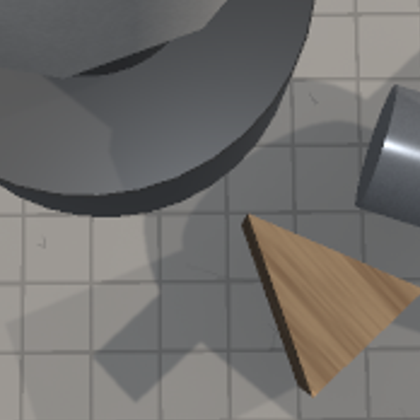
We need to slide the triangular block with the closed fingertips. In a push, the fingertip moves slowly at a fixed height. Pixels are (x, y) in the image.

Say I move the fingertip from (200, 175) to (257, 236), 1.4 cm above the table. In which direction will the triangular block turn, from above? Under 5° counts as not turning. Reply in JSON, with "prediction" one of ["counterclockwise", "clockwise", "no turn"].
{"prediction": "no turn"}
